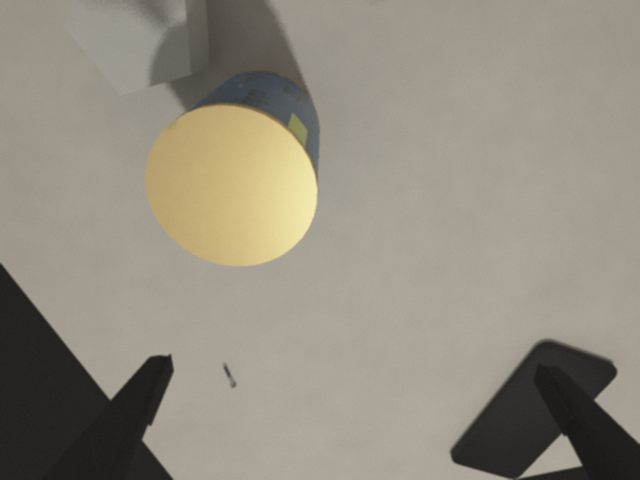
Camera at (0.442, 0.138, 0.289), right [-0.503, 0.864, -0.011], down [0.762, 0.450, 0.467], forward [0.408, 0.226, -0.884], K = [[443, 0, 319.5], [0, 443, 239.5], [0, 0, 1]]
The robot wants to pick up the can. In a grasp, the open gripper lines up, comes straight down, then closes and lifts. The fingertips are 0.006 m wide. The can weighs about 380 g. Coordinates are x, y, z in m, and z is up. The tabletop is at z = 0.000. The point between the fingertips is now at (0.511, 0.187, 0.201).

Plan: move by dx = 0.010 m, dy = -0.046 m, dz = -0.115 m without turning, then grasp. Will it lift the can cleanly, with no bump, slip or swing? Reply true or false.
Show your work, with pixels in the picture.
Open fingertips: (148, 166) and (347, 172)
Their height above the table: 0.086 m
Way in: clear.
The fingers overlap it by 0.024 m from their tips.
Width at the pads: 0.073 m
Once gripped, the pads press on it head-on.
Weight: about 380 g
Center of mass: (250, 155), 0.003 m horizontally from the middle of where it's gripped
The pads can hold that.
Answer: true

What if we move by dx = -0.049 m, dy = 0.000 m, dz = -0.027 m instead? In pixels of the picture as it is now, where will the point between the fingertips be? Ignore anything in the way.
(444, 178)
